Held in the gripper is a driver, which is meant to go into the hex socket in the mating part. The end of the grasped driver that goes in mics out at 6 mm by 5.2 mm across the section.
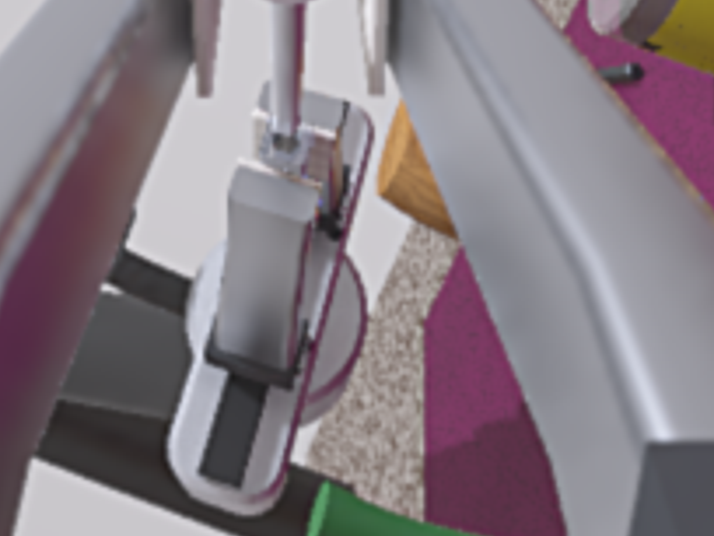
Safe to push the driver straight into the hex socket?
Yes. It's lined up and straight, so push it straight in.
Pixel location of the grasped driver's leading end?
(286,122)
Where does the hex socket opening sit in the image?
(286,139)
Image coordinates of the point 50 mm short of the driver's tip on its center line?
(287,35)
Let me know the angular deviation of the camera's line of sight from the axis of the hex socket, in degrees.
16°
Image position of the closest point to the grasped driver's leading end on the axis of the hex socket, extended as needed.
(286,123)
